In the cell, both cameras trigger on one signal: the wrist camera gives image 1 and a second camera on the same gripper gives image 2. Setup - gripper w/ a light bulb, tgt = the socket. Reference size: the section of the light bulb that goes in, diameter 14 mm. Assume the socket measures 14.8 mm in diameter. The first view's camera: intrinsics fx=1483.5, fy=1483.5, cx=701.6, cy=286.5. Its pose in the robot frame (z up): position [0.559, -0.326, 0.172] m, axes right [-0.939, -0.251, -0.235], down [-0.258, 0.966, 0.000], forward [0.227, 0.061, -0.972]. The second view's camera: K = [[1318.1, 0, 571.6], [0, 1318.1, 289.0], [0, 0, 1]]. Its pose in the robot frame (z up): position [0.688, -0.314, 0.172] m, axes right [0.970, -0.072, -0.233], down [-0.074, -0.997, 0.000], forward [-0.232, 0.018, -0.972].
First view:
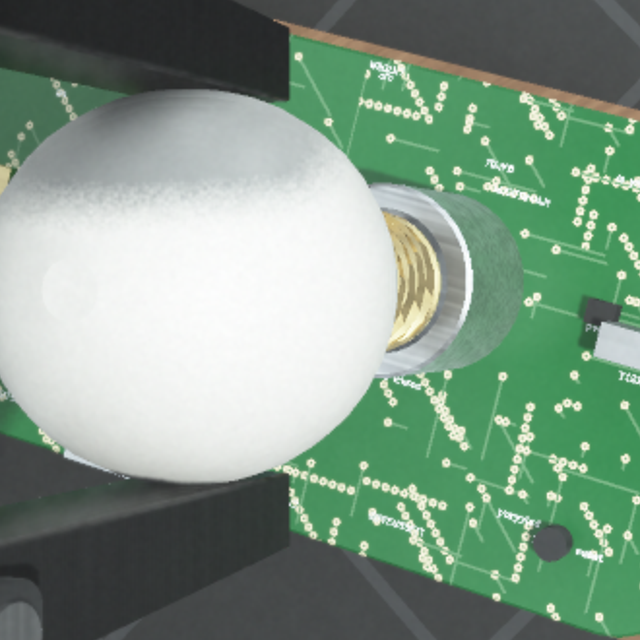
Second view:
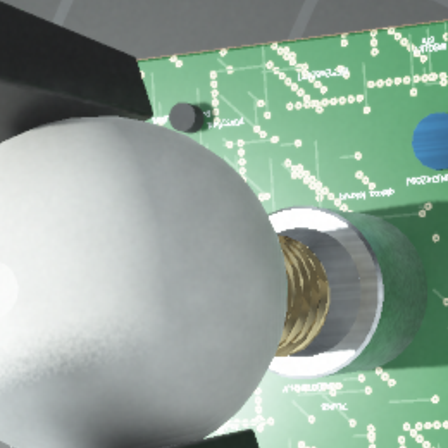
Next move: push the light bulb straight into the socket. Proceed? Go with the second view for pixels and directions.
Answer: Not yet. Shift the light bulb 1.5 mm closer to the camera. Then slide it straight in.
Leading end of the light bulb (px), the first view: (379, 281)
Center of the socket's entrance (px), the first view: (379, 280)
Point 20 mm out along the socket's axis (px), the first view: (277, 279)
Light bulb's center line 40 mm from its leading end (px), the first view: (132, 288)
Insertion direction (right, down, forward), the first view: [0.24, 0.00, 0.97]
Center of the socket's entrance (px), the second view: (300, 292)
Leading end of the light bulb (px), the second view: (275, 296)
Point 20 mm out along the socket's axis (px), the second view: (212, 292)
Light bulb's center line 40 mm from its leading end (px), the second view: (50, 291)
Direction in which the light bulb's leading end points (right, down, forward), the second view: [0.24, 0.02, 0.97]
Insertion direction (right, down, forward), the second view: [0.23, 0.00, 0.97]
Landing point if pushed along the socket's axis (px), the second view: (288, 296)
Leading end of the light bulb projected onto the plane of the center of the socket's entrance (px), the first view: (393, 281)
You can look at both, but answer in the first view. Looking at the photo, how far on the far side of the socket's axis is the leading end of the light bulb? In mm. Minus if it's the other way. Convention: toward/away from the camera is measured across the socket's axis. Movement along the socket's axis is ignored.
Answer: -1.5
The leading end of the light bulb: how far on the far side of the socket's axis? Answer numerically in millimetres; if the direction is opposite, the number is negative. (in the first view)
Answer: -1.5
